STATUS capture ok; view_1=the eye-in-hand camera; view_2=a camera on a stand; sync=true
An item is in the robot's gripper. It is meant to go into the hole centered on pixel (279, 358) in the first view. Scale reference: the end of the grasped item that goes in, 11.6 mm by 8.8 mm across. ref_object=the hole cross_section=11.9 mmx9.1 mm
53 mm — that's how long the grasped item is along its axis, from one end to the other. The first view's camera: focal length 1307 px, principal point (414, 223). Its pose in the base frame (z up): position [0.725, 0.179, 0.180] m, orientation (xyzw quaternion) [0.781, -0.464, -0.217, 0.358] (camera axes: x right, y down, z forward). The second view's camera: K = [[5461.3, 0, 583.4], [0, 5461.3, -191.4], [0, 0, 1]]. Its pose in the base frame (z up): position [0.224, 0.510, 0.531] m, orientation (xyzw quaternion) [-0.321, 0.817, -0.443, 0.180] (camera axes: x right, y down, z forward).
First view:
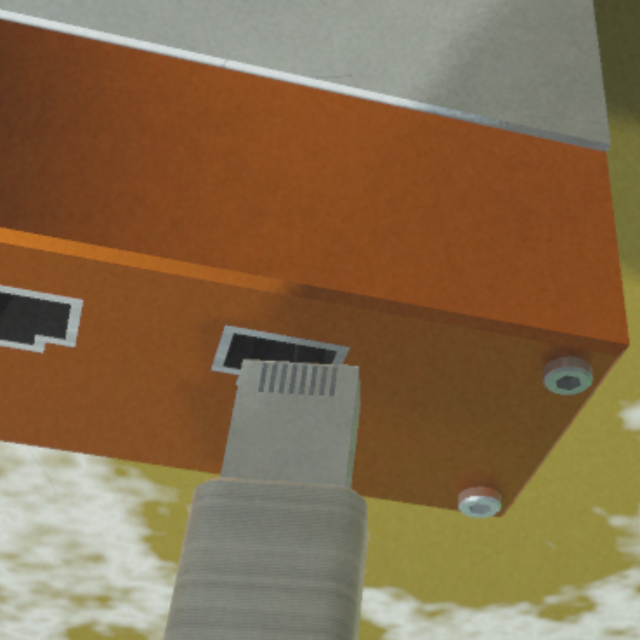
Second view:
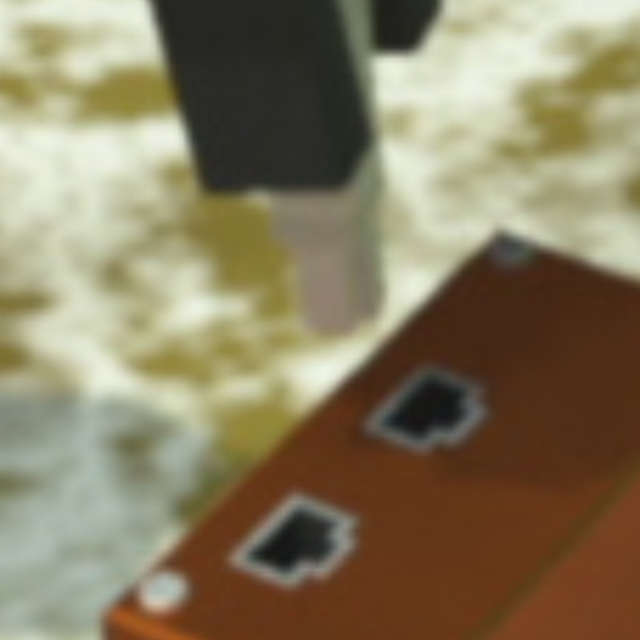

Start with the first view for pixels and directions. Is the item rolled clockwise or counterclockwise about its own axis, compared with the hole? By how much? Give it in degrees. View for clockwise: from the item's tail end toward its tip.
counterclockwise, 16°
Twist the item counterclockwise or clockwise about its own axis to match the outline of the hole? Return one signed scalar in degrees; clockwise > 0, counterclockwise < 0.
16
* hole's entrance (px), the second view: (424, 408)
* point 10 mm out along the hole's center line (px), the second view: (422, 346)
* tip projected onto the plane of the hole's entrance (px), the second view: (343, 374)
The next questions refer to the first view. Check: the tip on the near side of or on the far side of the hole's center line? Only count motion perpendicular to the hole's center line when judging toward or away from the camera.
near side
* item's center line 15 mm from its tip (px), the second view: (330, 214)
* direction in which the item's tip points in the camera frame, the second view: [0.06, 0.81, 0.58]
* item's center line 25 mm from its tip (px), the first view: (268, 610)
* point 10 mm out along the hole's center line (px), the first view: (272, 434)
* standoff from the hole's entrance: 11 mm
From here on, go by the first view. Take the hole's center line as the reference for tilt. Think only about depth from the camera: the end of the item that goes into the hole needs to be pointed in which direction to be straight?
Toward the camera
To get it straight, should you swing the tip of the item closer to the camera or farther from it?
closer
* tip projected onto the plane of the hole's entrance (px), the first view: (309, 294)
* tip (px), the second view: (340, 305)
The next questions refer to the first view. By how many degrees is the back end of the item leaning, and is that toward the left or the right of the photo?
4°, toward the left.
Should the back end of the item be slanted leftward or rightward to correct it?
It should be slanted rightward.
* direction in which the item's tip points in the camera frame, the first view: [0.07, -0.73, 0.68]
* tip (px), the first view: (302, 380)
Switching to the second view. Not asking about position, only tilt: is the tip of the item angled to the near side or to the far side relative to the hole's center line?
far side
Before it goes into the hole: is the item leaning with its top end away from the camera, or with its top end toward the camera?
toward
